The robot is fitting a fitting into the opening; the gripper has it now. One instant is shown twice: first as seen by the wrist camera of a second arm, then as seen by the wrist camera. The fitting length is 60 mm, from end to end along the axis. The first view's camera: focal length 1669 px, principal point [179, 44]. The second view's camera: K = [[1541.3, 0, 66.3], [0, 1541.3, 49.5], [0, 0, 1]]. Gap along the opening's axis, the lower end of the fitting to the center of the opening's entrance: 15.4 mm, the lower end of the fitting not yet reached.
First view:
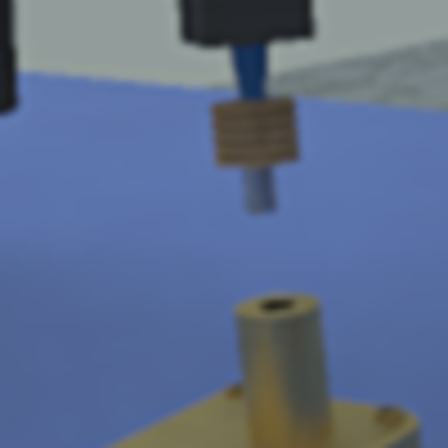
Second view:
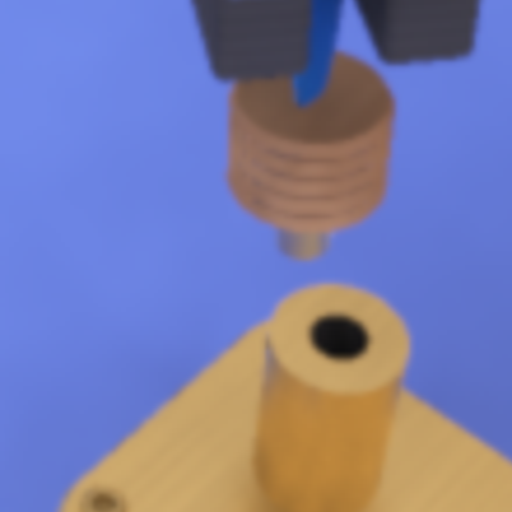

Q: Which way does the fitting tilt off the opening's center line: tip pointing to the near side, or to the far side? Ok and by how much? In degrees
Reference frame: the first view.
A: 3° to the near side
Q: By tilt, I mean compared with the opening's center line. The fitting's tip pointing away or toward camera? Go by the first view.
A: toward
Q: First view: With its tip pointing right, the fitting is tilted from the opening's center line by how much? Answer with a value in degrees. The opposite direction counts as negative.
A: -2
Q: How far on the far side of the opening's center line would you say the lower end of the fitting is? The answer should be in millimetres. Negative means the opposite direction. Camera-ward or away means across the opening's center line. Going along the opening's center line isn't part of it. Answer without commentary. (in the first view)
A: 5.5
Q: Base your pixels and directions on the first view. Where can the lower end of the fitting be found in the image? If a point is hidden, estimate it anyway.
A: [261, 211]
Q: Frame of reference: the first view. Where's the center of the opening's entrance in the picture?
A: [277, 305]
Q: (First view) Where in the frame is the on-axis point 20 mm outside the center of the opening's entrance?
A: [264, 191]
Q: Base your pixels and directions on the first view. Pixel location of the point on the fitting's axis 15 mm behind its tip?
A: [255, 125]
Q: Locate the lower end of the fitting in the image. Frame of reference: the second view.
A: [302, 240]
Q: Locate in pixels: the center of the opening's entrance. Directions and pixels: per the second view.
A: [339, 337]
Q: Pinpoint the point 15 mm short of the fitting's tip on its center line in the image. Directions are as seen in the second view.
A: [309, 128]
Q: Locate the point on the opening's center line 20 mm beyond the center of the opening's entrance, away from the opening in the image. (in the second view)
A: [362, 206]
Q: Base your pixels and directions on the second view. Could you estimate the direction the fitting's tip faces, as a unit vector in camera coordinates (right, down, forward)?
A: [0.05, 0.79, 0.61]
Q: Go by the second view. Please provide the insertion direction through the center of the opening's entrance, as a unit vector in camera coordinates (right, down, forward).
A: [0.00, 0.77, 0.64]
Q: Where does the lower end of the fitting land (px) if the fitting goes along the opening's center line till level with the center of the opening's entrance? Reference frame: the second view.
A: [287, 339]
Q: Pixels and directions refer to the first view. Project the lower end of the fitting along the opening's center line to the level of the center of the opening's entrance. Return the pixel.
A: [271, 297]
